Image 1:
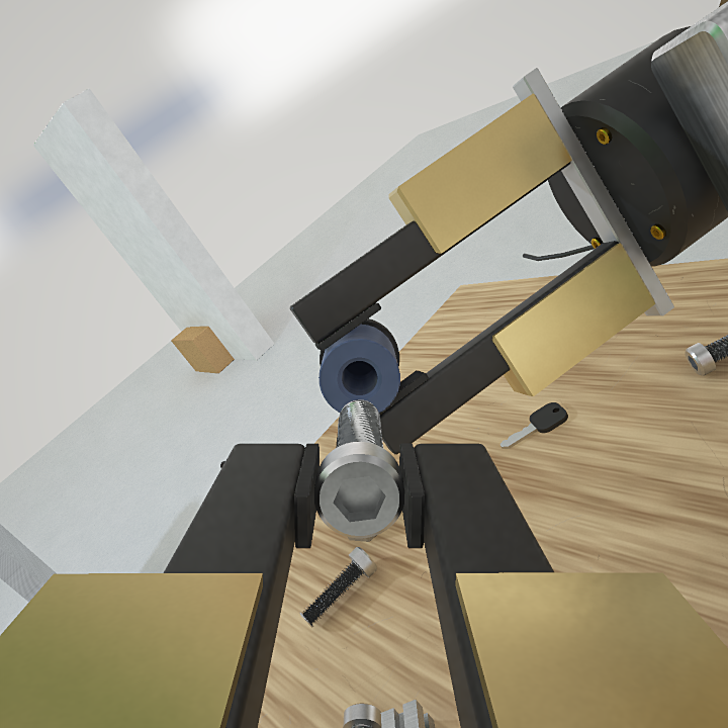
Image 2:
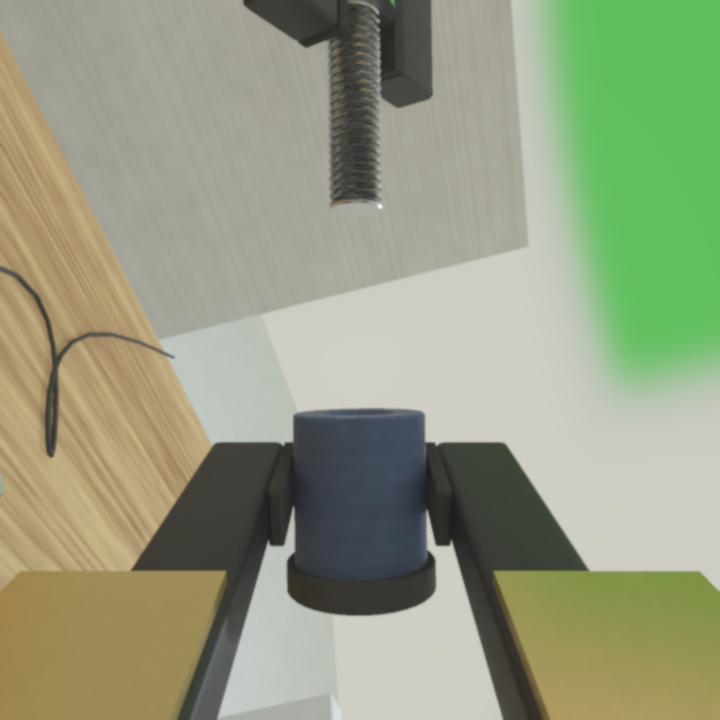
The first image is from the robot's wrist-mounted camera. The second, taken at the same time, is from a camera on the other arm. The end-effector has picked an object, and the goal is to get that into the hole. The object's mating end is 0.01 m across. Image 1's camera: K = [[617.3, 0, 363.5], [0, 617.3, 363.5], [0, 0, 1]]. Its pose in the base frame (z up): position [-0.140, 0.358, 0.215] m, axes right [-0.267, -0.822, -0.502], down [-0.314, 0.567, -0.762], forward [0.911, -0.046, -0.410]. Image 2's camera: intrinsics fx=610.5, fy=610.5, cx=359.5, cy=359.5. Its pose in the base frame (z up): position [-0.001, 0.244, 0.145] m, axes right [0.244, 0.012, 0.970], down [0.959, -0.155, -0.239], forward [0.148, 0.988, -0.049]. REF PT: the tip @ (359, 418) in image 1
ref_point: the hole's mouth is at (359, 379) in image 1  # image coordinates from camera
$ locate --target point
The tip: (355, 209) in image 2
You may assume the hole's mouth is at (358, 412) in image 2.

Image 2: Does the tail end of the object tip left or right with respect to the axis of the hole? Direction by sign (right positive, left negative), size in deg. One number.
0
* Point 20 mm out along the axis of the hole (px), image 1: (359, 398)
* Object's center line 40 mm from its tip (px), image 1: (359, 491)
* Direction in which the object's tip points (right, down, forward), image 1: [-0.01, -0.23, 0.97]
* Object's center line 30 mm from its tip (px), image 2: (353, 48)
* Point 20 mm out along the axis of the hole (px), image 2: (357, 303)
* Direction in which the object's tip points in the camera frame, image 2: [0.01, 1.00, -0.01]
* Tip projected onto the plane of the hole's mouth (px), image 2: (358, 412)
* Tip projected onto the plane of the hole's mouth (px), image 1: (359, 379)
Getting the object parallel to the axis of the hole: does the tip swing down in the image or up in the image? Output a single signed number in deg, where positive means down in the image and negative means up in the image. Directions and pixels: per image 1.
0
